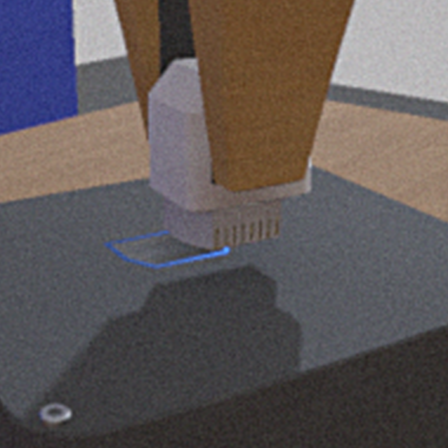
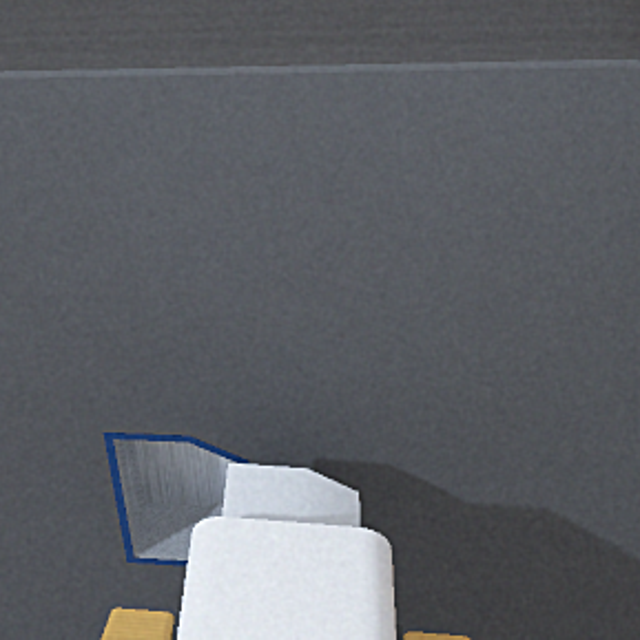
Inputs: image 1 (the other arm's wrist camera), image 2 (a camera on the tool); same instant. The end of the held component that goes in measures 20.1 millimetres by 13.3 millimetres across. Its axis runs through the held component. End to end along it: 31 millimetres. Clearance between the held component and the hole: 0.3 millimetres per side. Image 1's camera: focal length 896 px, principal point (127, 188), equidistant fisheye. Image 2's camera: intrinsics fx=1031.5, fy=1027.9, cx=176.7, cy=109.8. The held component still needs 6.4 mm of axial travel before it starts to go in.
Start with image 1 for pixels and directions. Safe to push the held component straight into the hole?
Not yet. Turn the held component 2.4 degrees counterclockwise, as seen from its back end. Move the held component 11 mm left and 9 mm to the far side. Then push it straight in.
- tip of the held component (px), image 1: (229, 232)
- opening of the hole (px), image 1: (173, 246)
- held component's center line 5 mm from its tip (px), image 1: (229, 206)
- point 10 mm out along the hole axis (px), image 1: (172, 197)
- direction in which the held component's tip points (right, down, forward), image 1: [0.03, 0.95, 0.31]
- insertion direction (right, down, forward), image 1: [0.03, 0.95, 0.31]
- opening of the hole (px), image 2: (183, 503)
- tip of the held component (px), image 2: (293, 529)
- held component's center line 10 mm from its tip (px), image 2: (289, 616)
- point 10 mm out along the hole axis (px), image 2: (171, 580)
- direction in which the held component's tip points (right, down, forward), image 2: [0.13, -0.51, 0.85]
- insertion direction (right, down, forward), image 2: [0.13, -0.51, 0.85]
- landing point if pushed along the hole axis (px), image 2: (295, 481)
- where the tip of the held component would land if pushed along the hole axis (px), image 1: (228, 264)
